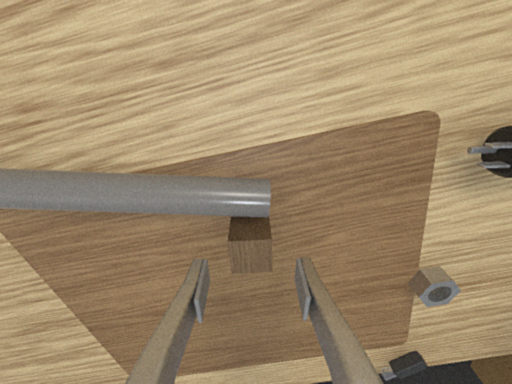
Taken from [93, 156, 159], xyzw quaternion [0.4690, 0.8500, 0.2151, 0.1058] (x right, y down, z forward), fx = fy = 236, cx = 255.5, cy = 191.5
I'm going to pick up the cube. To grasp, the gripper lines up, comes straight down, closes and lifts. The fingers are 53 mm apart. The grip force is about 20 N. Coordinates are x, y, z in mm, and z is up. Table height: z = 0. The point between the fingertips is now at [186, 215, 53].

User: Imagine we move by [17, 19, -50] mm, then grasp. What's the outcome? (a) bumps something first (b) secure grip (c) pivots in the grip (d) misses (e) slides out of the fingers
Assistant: b
